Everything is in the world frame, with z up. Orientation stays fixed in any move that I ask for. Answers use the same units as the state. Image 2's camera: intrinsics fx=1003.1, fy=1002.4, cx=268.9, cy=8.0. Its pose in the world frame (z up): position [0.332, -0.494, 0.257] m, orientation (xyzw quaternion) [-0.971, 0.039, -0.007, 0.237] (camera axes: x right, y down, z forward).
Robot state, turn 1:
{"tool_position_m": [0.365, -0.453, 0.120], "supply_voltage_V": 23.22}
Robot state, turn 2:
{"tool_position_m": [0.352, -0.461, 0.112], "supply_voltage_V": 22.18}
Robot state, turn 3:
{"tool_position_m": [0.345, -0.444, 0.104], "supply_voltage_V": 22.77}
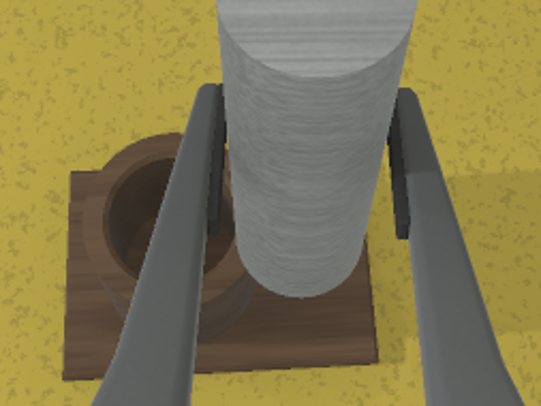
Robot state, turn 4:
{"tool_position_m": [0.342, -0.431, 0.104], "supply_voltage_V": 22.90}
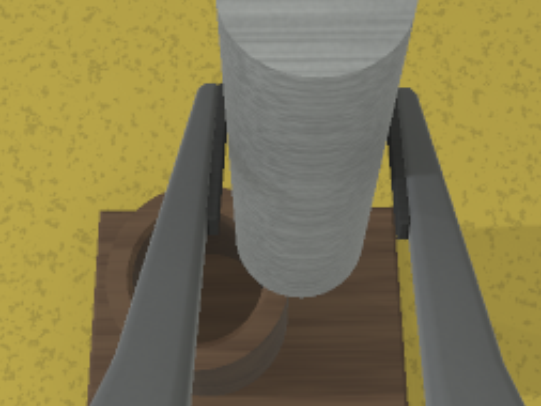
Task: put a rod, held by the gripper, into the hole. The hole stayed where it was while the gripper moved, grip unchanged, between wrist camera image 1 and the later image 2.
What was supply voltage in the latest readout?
22.90 V

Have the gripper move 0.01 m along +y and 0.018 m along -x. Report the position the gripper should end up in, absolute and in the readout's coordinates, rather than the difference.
[0.324, -0.421, 0.104]

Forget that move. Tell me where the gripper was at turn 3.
[0.345, -0.444, 0.104]
